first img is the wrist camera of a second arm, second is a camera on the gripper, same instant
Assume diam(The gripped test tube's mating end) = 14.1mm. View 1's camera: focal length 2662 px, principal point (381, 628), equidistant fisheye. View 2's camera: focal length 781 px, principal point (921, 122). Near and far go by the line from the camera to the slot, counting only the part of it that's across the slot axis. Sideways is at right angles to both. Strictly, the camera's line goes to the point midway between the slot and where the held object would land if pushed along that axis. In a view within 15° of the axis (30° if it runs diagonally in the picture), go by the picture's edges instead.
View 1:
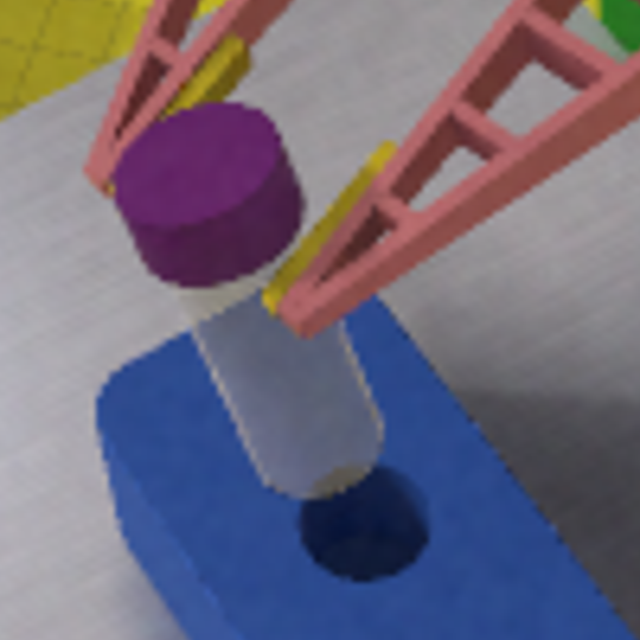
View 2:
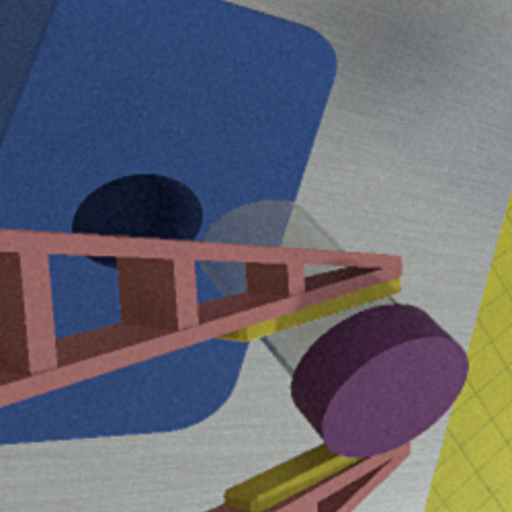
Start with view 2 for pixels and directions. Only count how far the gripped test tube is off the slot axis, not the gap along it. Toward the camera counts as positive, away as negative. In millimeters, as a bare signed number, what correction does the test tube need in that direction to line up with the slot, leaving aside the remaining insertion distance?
5.1

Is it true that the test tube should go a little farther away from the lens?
No

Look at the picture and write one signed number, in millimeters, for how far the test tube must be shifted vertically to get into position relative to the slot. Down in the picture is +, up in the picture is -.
+2.8 mm

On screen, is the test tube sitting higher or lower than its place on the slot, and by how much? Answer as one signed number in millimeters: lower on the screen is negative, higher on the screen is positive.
+2.8 mm

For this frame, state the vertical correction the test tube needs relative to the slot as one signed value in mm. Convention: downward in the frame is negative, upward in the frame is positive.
-2.8 mm

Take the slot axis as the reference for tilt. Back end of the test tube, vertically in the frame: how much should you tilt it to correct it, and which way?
17°, up

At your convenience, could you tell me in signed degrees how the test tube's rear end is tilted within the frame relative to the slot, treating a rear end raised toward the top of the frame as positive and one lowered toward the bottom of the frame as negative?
-17°

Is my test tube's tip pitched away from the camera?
No.

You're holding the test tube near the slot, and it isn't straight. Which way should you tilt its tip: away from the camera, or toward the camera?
away
